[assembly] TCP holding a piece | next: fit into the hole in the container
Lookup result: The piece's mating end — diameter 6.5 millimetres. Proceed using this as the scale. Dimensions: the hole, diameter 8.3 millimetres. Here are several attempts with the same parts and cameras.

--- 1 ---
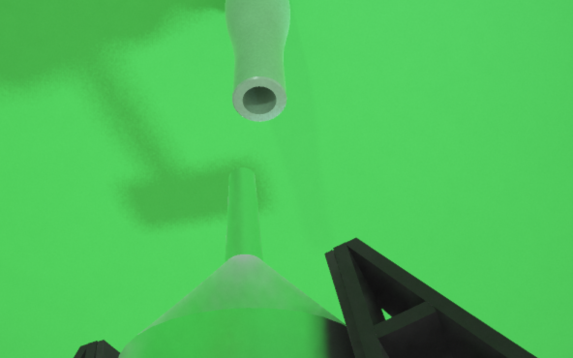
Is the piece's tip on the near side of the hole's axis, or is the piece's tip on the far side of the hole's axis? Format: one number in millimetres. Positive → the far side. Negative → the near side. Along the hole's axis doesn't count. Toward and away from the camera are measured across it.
-1.0
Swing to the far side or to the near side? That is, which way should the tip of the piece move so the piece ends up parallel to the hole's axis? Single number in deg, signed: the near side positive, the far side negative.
2.9
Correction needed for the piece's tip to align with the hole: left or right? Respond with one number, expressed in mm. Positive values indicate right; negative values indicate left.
3.6
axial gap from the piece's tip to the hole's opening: 28.6 mm

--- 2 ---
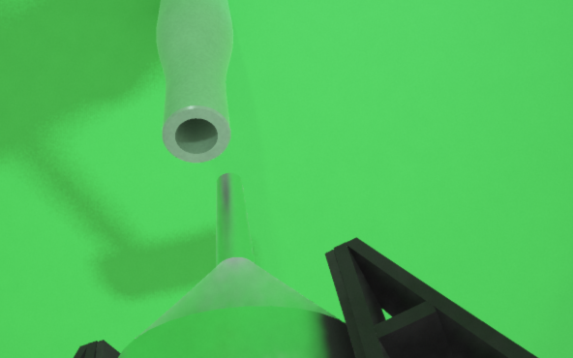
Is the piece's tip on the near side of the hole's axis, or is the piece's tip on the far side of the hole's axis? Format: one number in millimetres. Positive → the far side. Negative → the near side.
10.5
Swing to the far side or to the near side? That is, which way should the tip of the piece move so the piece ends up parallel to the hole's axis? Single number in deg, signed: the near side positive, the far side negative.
0.0
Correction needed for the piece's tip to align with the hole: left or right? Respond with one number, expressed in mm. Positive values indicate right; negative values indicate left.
-5.9
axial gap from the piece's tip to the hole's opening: 1.9 mm

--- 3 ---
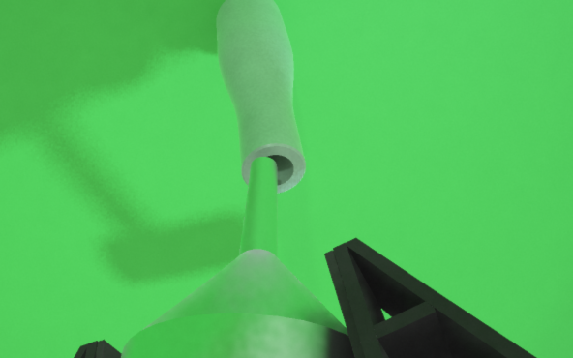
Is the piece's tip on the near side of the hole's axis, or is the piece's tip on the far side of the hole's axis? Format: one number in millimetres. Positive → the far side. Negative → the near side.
-3.8
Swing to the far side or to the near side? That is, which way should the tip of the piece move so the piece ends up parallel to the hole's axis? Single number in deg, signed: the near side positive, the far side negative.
-2.3
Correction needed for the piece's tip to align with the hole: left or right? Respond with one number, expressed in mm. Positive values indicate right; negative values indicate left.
1.9
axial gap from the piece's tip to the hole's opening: 2.8 mm

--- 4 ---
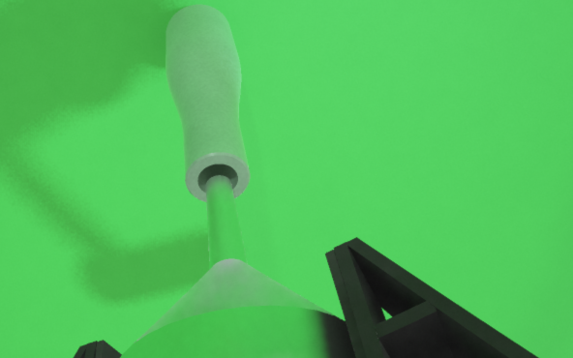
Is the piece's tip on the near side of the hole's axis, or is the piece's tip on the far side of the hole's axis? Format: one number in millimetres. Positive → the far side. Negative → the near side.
0.0
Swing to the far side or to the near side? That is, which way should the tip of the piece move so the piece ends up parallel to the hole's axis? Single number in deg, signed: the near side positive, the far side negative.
0.0
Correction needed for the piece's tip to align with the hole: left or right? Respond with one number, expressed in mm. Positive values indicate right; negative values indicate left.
0.0
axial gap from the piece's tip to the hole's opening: 1.8 mm

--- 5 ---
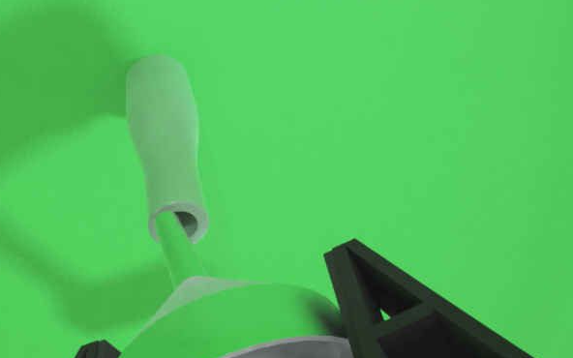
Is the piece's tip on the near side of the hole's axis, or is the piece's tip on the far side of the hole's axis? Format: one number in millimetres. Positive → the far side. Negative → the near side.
-3.8
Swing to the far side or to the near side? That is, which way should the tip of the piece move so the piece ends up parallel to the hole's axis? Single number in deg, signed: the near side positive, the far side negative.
5.9
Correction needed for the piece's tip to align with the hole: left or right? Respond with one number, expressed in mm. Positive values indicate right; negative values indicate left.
2.5
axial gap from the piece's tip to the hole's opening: 2.6 mm

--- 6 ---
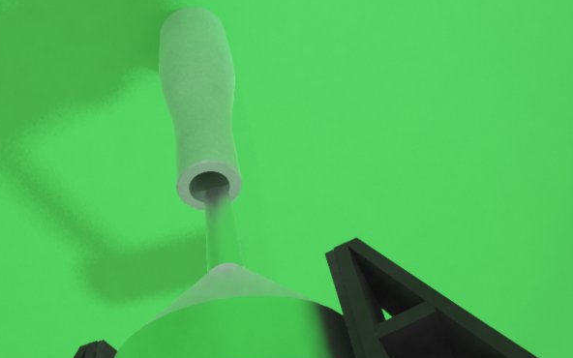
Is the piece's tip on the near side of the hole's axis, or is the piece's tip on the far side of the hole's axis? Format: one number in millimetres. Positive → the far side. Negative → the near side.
2.5
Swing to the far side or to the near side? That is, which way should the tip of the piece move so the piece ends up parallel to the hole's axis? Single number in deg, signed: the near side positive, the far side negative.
4.6
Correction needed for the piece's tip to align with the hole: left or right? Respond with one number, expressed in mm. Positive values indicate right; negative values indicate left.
-1.3
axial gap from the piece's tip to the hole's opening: 0.4 mm

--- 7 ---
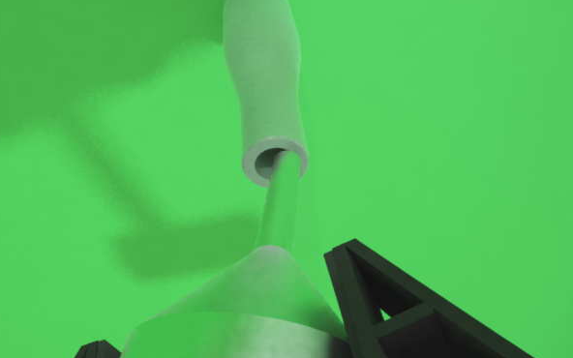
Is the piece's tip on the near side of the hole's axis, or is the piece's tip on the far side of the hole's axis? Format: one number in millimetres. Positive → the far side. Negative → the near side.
-1.1
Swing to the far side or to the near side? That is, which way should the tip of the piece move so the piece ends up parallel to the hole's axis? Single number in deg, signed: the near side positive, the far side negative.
-3.1
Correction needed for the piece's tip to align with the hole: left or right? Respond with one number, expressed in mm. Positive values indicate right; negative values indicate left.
-2.4
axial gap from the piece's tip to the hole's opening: 0.7 mm

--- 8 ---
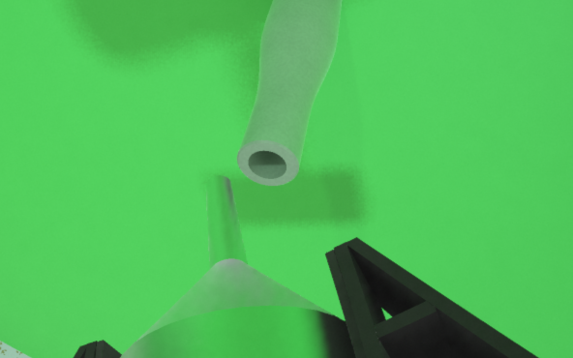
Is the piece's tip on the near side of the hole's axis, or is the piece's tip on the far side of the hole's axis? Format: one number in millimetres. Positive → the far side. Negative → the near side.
1.3
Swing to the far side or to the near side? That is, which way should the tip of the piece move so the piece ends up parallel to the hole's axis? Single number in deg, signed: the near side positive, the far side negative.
13.1
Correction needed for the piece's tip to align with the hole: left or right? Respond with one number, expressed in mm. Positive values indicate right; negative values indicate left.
8.3
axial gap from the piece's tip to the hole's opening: 8.2 mm
